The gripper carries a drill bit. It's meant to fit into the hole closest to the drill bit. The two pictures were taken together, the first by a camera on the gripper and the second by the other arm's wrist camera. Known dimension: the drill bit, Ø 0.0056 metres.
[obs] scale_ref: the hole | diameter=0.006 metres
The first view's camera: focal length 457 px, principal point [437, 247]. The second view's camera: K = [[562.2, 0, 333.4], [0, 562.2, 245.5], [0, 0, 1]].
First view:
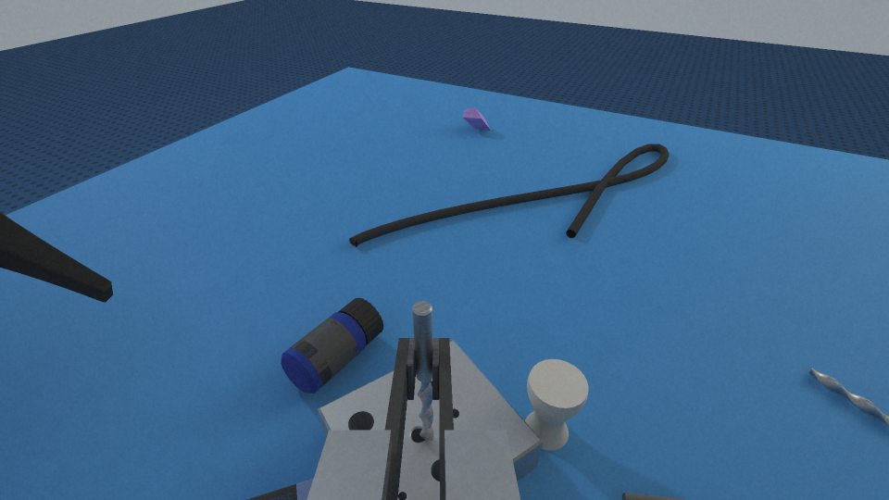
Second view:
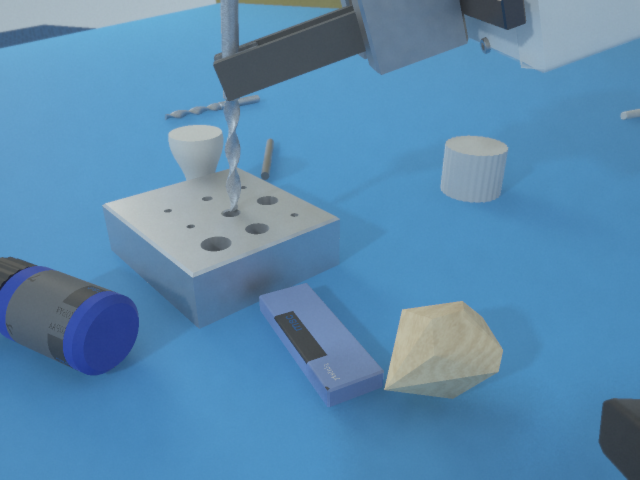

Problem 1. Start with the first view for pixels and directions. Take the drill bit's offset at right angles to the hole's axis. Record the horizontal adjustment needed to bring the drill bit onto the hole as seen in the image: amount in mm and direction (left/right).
3.0 mm left
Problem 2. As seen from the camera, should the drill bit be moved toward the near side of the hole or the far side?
far
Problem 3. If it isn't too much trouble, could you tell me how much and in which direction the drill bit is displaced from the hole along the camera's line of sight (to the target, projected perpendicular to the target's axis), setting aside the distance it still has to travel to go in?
1.3 mm toward the camera
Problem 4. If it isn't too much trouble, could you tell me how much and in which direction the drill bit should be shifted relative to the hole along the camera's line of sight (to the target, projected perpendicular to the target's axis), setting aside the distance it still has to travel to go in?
1.3 mm away from the camera
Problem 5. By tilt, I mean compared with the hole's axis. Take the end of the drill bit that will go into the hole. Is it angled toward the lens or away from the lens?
Away from the lens
